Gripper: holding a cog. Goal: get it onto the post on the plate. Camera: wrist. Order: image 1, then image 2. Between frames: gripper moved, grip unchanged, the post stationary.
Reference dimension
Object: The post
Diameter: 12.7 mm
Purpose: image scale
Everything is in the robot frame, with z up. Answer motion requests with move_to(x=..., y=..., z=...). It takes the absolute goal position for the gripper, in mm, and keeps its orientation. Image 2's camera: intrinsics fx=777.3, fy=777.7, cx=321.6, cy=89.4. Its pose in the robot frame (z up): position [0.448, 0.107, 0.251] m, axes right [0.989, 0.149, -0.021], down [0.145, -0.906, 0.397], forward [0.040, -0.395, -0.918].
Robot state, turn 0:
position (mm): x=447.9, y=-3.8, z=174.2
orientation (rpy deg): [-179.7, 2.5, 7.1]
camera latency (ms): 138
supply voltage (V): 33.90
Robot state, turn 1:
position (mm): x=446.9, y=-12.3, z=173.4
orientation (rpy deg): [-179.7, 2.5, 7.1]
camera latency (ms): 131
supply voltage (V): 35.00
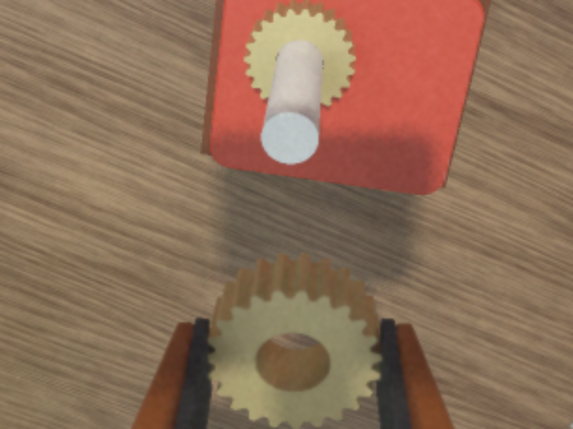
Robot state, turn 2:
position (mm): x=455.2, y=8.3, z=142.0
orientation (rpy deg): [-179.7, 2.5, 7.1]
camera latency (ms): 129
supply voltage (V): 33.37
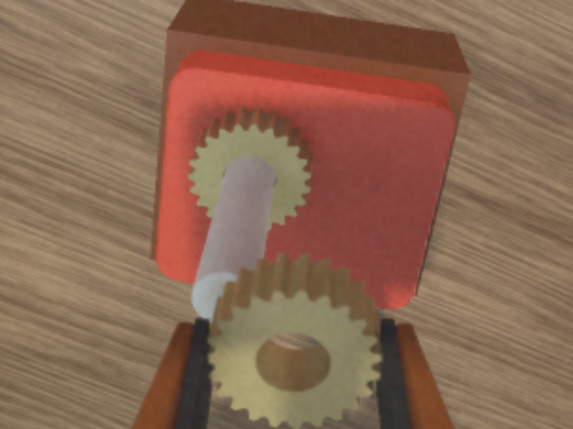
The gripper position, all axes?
x=455.2, y=8.3, z=142.0
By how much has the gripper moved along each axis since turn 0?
x=7.3, y=12.1, z=-32.2
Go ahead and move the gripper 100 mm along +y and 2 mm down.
move_to(x=455.2, y=108.3, z=140.0)
